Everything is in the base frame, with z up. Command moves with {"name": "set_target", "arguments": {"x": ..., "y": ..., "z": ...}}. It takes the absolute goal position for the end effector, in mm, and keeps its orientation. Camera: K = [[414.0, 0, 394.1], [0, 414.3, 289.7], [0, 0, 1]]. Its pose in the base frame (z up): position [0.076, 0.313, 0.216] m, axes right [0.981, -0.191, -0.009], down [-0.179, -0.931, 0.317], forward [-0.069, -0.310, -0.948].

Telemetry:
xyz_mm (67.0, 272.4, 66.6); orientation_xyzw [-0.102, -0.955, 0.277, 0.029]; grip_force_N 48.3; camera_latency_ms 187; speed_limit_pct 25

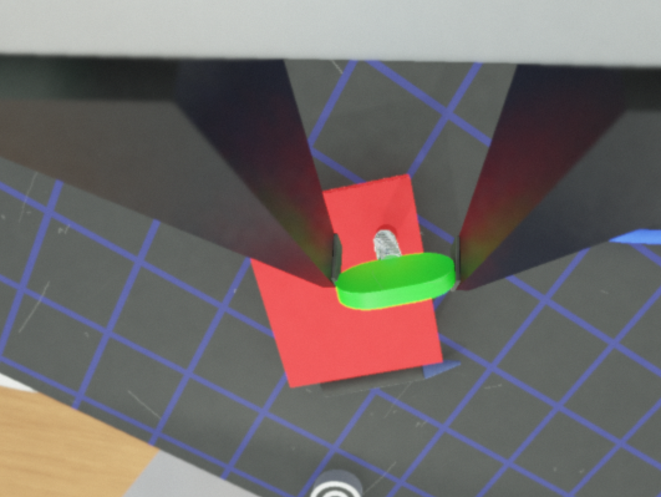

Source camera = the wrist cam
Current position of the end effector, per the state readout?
(67.0, 272.4, 66.6)
